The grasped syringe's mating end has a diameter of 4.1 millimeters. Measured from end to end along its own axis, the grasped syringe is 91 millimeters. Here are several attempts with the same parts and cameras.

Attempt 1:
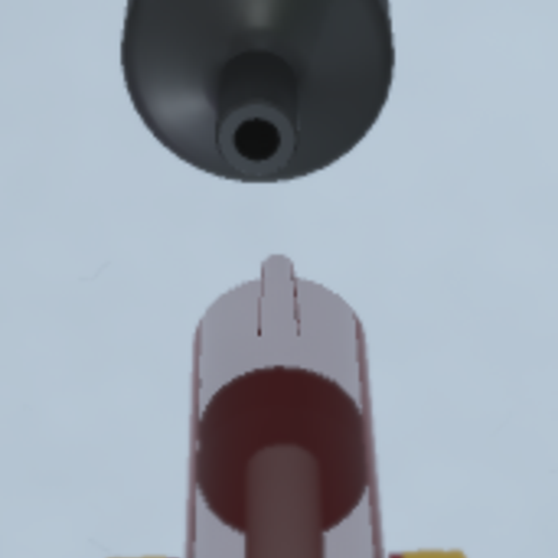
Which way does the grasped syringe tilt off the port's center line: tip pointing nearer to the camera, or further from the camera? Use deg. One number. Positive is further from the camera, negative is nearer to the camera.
0

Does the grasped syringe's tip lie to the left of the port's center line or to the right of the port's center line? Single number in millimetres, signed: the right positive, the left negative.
2

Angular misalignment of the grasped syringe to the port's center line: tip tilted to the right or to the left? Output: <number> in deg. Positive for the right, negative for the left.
-1

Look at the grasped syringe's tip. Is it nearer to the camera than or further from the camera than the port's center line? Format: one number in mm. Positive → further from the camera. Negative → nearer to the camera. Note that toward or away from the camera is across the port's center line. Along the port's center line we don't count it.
0

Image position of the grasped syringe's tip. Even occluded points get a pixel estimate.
(277, 268)

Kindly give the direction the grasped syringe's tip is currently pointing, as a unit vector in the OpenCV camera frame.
[-0.05, -0.64, 0.77]

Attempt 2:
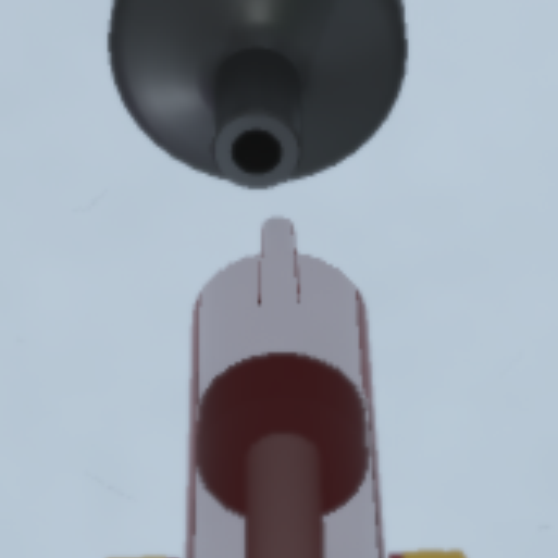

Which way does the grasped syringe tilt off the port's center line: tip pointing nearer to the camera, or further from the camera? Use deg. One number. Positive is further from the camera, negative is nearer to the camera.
-2

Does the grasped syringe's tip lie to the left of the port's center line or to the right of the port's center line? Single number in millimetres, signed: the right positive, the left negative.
2

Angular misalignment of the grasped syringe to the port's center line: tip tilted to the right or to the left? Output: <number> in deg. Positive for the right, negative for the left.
-1

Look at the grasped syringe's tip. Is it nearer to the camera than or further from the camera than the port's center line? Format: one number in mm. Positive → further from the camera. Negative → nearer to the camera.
4

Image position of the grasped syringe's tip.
(277, 230)

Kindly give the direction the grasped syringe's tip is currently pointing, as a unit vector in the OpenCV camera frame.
[-0.05, -0.70, 0.71]

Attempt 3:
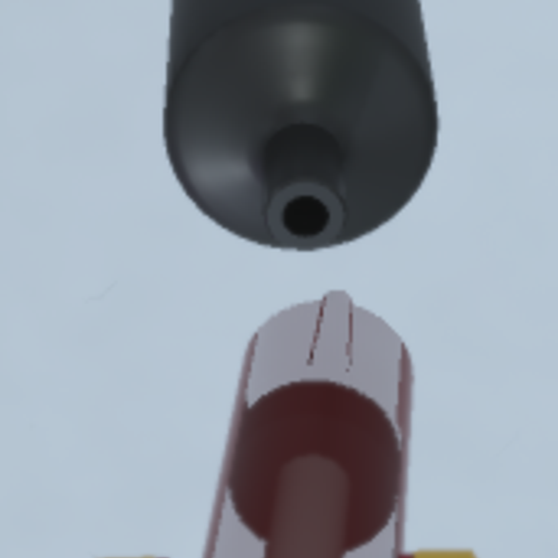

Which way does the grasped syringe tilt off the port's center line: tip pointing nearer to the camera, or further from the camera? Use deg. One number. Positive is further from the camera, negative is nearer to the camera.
5

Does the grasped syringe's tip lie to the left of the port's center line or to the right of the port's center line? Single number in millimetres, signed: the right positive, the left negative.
3

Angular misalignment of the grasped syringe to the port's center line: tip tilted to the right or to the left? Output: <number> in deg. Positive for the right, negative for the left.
5

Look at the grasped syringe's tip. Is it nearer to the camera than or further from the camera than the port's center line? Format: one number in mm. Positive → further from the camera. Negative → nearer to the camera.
-1

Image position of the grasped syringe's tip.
(337, 304)

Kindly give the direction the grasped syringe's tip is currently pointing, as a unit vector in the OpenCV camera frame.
[0.05, -0.57, 0.82]

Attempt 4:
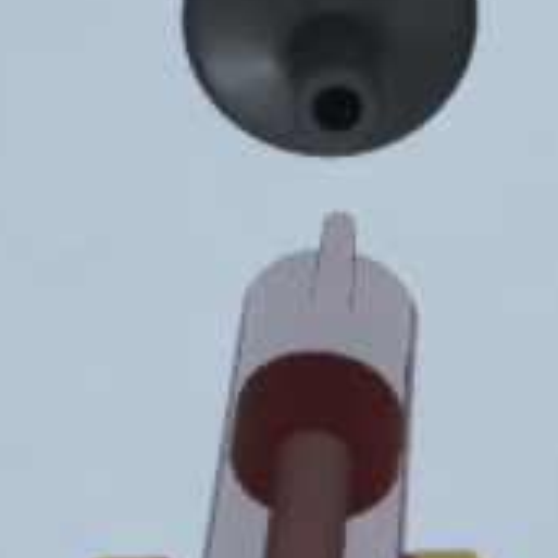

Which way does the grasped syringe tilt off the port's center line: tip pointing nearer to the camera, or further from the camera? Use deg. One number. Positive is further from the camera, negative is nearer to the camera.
-5

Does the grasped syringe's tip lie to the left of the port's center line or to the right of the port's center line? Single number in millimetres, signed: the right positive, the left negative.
-1

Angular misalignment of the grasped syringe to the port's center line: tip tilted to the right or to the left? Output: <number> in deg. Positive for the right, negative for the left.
6

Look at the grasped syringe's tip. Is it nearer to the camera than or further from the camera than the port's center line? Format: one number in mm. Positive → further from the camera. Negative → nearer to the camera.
7

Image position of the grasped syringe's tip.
(340, 225)

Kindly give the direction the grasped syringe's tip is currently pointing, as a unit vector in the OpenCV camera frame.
[0.05, -0.71, 0.70]

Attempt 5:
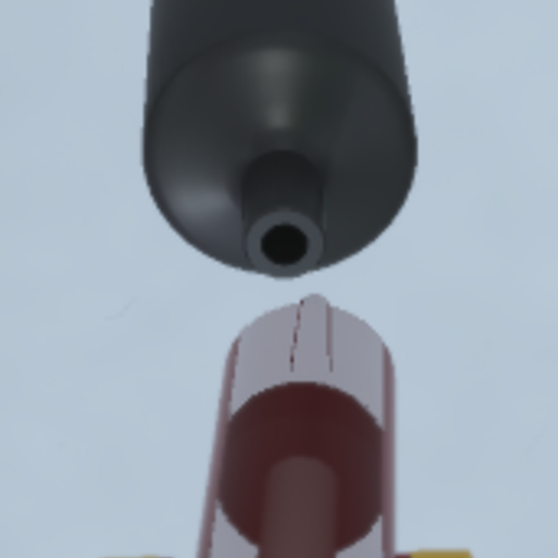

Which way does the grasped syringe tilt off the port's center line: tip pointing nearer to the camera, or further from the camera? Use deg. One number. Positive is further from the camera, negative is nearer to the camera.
5

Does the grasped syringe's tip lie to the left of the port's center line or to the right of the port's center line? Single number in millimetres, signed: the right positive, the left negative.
3

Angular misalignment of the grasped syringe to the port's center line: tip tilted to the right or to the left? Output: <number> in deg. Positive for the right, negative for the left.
4

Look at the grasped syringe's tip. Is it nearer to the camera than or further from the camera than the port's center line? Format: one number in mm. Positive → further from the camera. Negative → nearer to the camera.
-3

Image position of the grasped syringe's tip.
(315, 308)

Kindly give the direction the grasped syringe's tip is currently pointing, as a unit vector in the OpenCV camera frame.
[0.01, -0.56, 0.83]
